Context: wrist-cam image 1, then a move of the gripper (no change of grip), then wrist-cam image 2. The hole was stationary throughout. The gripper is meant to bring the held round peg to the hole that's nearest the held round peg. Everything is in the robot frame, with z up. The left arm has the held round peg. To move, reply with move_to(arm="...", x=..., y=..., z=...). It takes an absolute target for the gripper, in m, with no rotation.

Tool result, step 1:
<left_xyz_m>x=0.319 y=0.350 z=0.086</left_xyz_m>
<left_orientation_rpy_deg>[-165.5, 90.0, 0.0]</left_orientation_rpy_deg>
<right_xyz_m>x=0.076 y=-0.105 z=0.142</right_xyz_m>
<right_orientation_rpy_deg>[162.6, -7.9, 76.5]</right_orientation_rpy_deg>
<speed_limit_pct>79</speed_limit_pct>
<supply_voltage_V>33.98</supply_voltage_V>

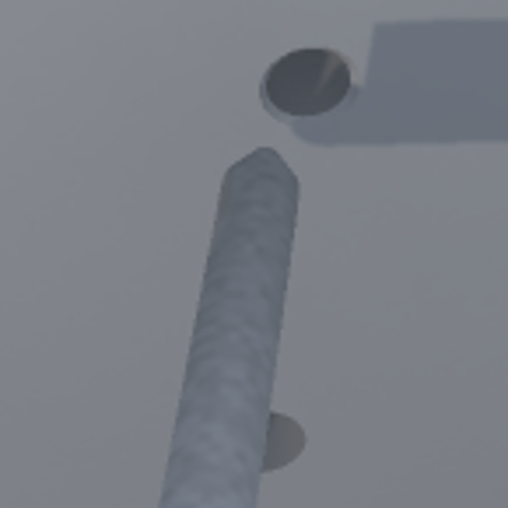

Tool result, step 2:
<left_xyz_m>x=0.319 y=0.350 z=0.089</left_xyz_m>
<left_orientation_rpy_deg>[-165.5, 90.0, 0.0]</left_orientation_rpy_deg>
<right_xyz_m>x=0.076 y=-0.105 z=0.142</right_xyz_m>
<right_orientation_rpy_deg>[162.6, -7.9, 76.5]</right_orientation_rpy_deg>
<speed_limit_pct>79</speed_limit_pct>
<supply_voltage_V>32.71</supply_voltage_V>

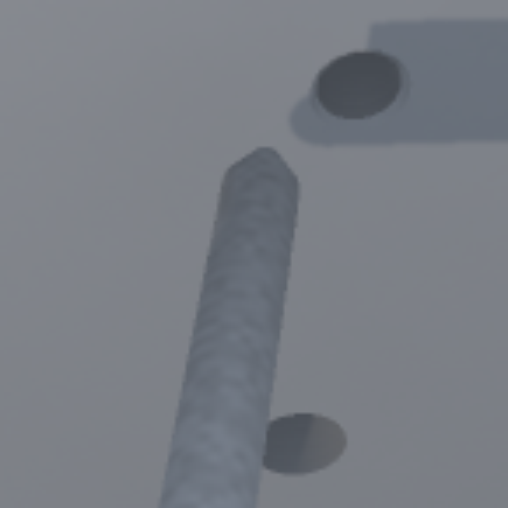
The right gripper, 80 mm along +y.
move_to(arm="right", x=0.076, y=-0.025, z=0.142)
